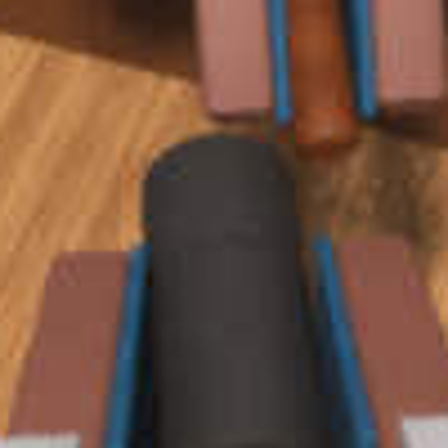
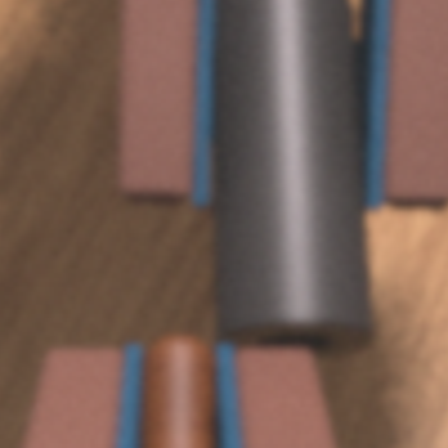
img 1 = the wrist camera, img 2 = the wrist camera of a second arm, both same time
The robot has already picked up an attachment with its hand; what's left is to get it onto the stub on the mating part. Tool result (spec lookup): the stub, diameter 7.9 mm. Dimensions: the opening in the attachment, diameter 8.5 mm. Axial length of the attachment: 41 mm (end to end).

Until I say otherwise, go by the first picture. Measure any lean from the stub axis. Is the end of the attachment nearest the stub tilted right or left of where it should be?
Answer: left
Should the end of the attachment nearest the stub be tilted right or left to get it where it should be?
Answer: right
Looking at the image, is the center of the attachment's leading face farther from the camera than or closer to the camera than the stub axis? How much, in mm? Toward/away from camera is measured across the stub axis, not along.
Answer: Farther, 2 mm
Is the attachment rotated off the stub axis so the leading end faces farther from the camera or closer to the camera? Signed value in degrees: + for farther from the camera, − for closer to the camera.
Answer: +10.0
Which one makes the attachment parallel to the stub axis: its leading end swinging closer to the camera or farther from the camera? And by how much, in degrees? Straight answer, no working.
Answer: Closer, 10.0 degrees
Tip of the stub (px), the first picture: (327, 151)
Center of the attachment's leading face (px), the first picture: (217, 188)
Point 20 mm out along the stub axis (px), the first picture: (348, 304)
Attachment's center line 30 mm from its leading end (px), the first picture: (239, 401)
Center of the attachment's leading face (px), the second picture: (294, 343)
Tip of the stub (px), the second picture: (179, 345)
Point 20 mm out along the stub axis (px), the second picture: (179, 183)
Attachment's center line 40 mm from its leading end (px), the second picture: (280, 12)
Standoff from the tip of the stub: 2 mm
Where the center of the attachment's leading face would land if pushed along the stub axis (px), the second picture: (295, 357)
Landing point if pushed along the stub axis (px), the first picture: (216, 176)
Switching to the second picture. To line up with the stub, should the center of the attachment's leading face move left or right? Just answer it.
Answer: Left
